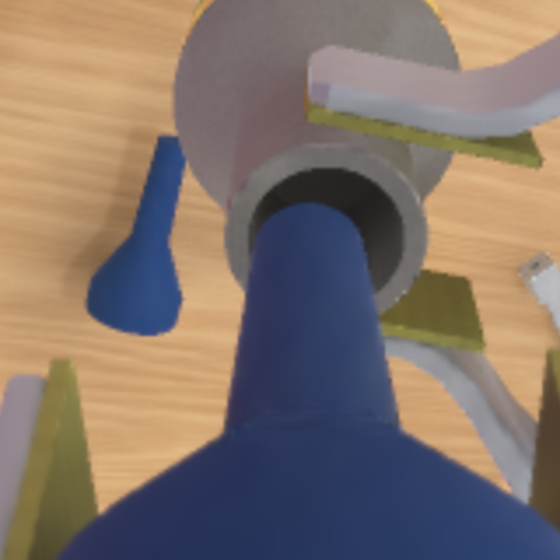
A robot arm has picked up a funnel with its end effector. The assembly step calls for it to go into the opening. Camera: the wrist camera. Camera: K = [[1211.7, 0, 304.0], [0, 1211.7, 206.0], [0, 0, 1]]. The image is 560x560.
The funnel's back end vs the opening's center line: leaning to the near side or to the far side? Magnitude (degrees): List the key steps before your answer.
If it were straight, the funnel would be seen about 25° from end-on
It's seen about 25° from end-on
Its back end leans 25 - 25 = 0°
Answer: 0 degrees
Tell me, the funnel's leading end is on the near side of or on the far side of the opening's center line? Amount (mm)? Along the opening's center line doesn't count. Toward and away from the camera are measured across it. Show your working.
Leading end at (308, 254), opening at (326, 240)
Gap along the axis ≈ 4.3 mm
Pushed straight in, it lands at (308, 237)
Its miss has a component of 4.0 px to the near side
Scale that way ≈ 8.34 px/mm
Offset = 4.0 / 8.34 = 0.5 mm
Answer: Near side, 0.5 mm
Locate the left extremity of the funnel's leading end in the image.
(253, 256)
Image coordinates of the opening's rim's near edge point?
(323, 167)
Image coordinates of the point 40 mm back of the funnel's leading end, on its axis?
(313, 480)
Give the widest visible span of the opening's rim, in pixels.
157 px
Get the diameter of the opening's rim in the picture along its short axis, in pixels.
142 px
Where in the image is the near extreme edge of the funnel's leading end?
(306, 203)
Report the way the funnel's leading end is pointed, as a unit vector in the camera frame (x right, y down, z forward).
[-0.01, -0.39, 0.92]
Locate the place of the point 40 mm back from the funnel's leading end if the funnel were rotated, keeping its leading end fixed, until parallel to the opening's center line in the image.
(313, 480)
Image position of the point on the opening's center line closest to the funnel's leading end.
(327, 257)
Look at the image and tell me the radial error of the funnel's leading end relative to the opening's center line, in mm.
2.0 mm
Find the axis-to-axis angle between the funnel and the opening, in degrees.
0 degrees
